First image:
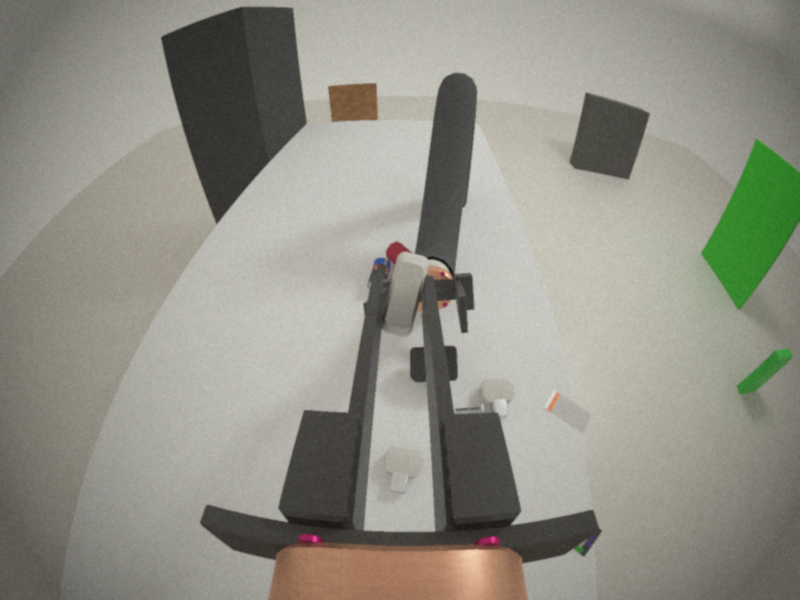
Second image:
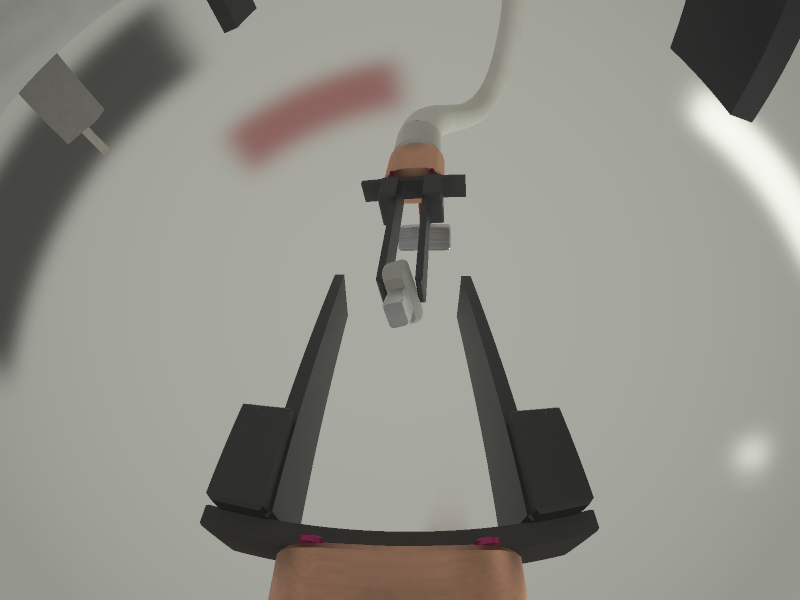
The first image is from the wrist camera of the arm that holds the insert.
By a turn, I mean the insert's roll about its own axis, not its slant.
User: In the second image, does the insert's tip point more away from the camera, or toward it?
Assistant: toward
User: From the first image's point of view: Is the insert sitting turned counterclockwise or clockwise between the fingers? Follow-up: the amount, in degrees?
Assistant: clockwise, 13°
